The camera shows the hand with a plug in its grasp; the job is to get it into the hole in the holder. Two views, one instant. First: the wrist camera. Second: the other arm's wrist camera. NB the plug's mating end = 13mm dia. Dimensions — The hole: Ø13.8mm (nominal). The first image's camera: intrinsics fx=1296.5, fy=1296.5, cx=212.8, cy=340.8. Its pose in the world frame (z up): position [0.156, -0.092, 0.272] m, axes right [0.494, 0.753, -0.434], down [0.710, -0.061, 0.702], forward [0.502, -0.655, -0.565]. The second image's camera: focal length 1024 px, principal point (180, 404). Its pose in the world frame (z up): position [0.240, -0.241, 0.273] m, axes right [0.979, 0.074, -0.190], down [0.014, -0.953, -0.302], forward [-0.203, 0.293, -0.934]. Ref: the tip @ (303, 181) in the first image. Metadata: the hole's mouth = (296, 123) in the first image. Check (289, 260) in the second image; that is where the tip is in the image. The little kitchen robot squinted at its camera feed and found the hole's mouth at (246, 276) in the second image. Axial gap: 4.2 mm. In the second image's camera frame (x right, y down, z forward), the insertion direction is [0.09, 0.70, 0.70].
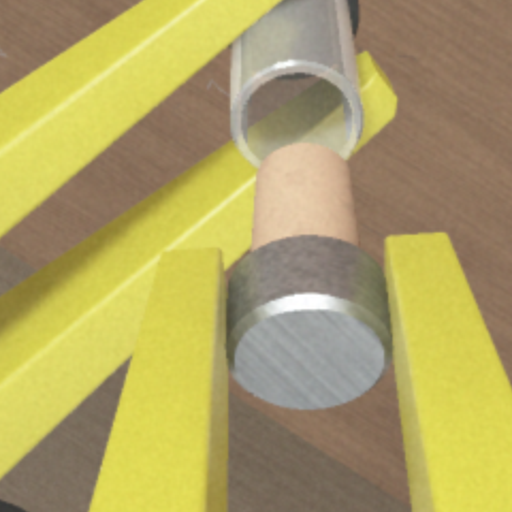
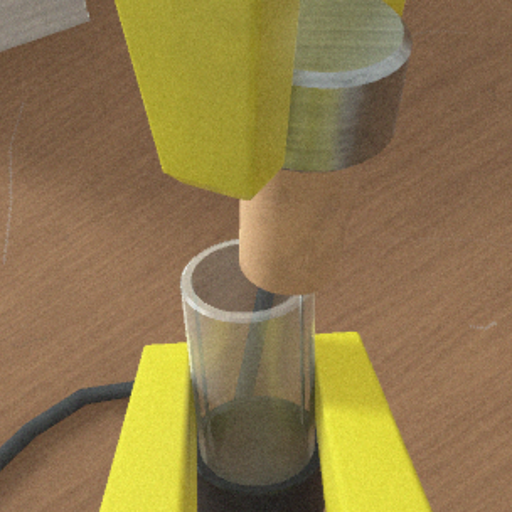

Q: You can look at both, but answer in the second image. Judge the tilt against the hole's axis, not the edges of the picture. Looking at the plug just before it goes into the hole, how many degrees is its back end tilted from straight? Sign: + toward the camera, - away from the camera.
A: +5°
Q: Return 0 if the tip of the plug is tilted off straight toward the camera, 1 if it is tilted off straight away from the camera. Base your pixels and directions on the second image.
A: 1
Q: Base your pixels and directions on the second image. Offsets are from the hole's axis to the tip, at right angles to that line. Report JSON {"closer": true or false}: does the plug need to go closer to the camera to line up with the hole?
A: {"closer": false}
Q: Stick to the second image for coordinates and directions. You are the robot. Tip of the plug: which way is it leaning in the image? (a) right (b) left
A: b
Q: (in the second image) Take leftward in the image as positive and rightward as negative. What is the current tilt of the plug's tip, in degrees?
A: 6°
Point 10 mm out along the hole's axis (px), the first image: (299, 165)
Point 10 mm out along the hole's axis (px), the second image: (242, 208)
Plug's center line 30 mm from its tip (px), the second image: (318, 26)
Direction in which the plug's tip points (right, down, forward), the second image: [-0.01, 0.64, 0.77]
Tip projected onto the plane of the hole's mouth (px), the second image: (289, 288)
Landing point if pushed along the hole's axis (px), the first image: (302, 163)
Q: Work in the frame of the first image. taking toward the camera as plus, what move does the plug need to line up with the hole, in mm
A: +6 mm
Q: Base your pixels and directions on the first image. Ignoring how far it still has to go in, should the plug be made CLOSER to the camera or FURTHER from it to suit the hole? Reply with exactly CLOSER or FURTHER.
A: CLOSER
